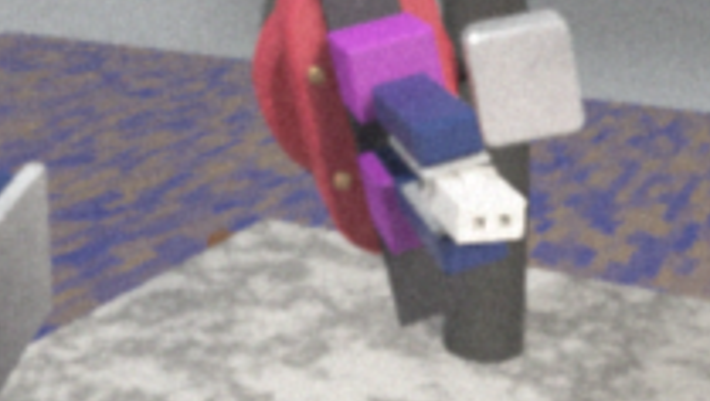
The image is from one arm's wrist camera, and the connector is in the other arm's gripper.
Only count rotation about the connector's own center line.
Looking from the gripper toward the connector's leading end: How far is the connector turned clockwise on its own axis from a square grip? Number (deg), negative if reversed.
-15
